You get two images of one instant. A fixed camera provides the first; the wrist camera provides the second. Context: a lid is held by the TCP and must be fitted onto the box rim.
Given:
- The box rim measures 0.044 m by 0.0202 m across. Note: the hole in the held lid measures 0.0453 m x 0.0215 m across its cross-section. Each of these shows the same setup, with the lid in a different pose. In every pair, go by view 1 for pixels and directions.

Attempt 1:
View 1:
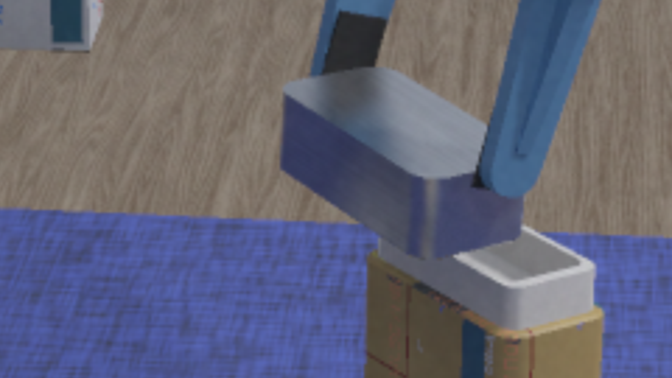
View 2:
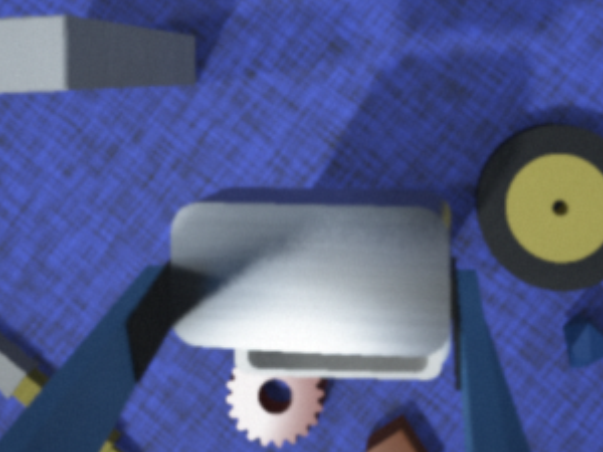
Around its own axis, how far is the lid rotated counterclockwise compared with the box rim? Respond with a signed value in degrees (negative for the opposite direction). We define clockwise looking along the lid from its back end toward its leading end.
0

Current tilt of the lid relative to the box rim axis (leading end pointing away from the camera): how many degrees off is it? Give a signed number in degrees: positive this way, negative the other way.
+3

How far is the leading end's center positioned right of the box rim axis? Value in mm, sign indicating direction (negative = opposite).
-15.9

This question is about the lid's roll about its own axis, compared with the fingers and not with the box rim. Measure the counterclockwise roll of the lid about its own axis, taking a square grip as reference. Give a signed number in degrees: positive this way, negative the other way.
0
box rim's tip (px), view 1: [485, 239]
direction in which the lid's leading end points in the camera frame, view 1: [-0.10, 0.90, 0.43]
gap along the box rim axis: 11.8 mm

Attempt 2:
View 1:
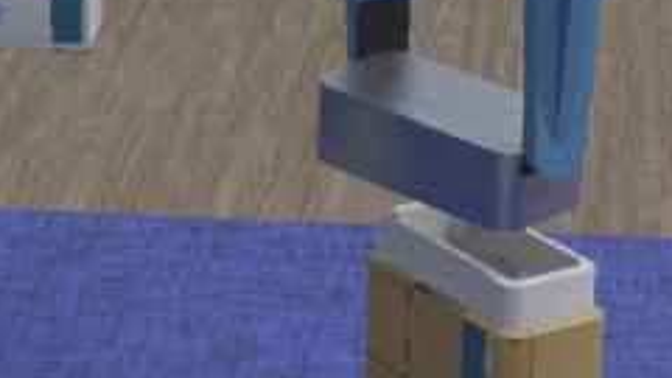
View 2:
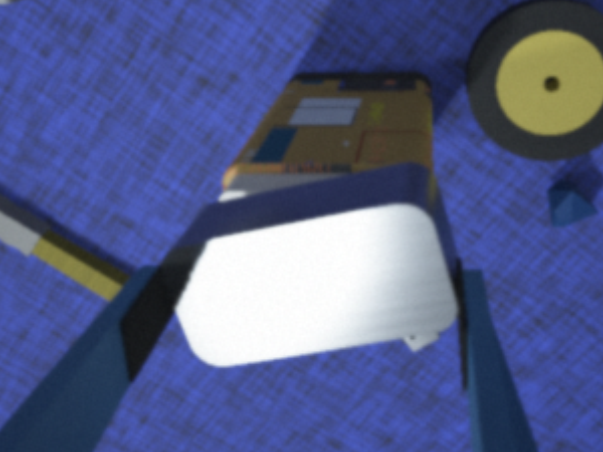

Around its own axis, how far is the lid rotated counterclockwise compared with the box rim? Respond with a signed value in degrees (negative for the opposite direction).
+14

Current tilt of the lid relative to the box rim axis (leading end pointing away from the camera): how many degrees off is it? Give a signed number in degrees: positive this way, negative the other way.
+3

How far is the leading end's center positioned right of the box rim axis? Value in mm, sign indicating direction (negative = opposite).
-7.3

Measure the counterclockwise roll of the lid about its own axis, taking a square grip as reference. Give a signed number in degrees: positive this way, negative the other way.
+14
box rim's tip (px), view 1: [485, 239]
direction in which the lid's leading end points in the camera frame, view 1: [-0.10, 0.90, 0.43]
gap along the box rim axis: 12.2 mm

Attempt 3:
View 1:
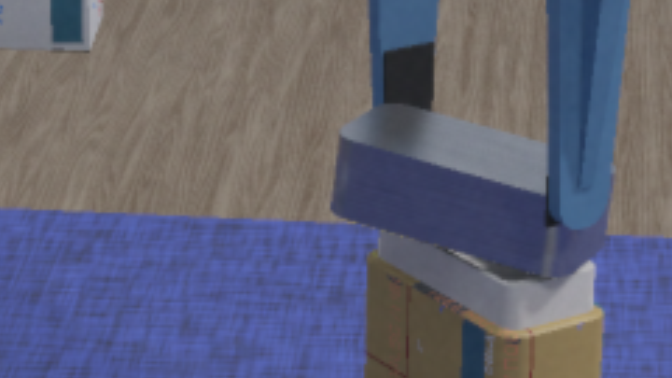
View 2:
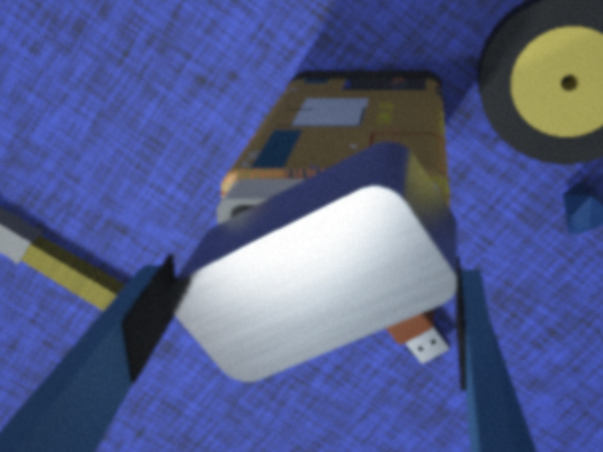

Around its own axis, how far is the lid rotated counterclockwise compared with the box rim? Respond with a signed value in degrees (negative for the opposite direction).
+30

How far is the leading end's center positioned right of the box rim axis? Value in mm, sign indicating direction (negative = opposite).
-3.4

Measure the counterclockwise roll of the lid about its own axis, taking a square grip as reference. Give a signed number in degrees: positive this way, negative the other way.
+31
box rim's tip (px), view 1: [485, 239]
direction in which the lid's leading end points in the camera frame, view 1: [-0.16, 0.91, 0.38]
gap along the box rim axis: 3.0 mm
